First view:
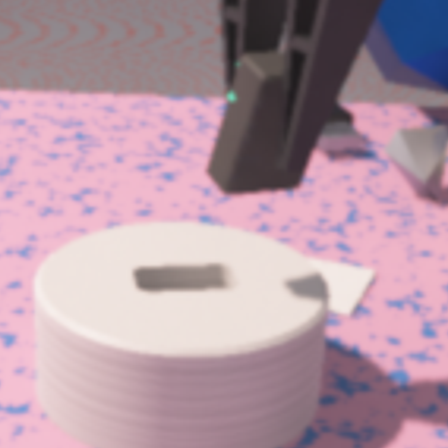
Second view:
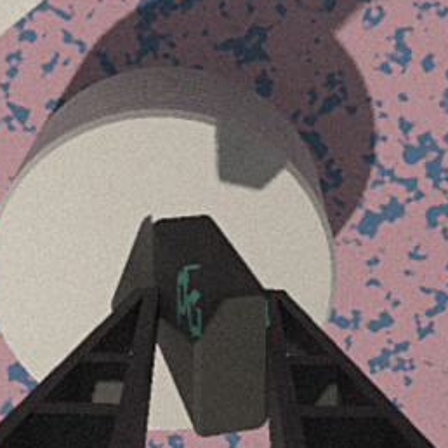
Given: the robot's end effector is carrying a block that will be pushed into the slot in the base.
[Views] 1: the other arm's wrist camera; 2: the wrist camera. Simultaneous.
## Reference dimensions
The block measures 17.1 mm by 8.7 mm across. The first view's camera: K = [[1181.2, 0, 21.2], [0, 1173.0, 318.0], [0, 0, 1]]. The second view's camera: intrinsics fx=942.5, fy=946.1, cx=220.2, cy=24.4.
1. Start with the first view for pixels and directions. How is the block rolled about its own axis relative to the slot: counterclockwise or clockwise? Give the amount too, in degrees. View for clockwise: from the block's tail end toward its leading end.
19 degrees counterclockwise
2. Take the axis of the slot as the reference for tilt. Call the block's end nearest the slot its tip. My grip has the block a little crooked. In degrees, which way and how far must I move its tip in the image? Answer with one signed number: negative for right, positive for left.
-12°
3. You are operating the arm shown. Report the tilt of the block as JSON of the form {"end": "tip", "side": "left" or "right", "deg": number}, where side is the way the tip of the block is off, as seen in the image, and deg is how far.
{"end": "tip", "side": "left", "deg": 12}
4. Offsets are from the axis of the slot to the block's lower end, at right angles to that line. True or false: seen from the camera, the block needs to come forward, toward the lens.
True
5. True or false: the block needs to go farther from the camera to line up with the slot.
False
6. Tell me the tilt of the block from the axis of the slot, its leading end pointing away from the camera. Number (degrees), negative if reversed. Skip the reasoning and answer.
11
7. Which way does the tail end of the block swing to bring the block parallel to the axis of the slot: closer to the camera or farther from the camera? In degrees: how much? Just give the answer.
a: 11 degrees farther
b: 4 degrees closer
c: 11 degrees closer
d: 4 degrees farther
a
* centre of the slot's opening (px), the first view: [185, 277]
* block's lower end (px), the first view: [252, 181]
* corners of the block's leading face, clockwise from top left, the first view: [206, 173], [277, 167], [298, 189], [224, 196]
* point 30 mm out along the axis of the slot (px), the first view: [192, 130]
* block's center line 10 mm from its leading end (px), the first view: [268, 136]
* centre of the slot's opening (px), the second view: [160, 274]
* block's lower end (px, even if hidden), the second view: [182, 274]
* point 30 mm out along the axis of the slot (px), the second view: [145, 389]
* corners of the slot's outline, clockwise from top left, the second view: [146, 207], [216, 231], [173, 337], [105, 315]
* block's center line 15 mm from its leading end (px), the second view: [210, 324]
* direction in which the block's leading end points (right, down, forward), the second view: [-0.27, -0.15, 0.95]
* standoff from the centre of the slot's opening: 1.98 cm
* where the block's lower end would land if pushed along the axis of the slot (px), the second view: [187, 212]
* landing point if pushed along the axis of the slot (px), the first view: [244, 276]
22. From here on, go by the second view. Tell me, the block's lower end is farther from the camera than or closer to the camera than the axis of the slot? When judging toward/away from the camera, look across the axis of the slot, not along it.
closer
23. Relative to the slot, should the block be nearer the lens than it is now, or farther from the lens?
Farther
